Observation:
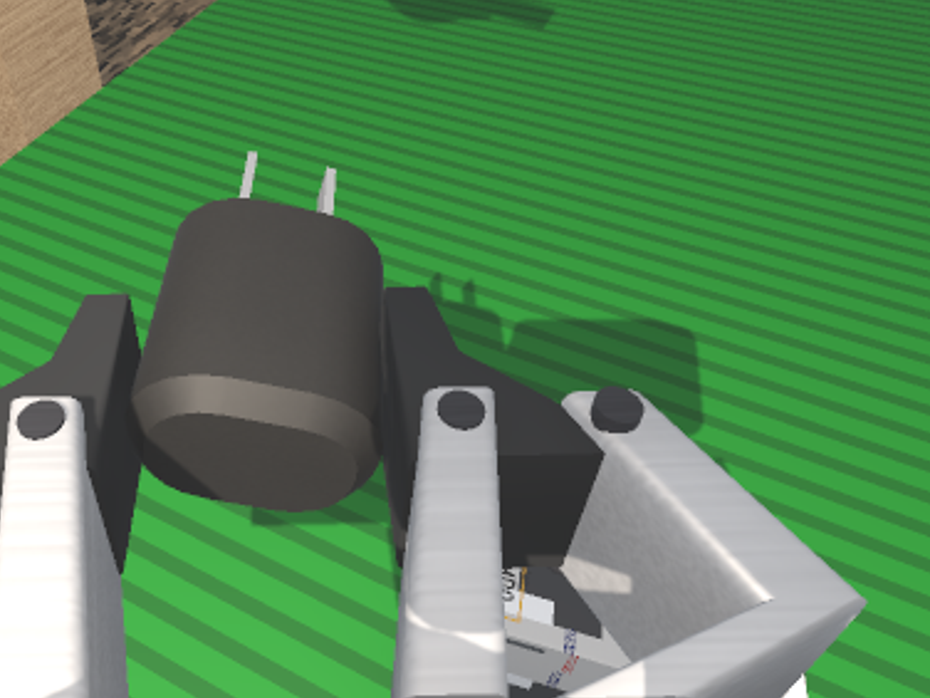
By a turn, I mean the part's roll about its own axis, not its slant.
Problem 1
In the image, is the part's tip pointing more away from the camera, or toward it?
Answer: away
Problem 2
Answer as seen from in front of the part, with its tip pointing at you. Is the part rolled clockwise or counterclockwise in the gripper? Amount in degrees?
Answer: 12.2° counterclockwise
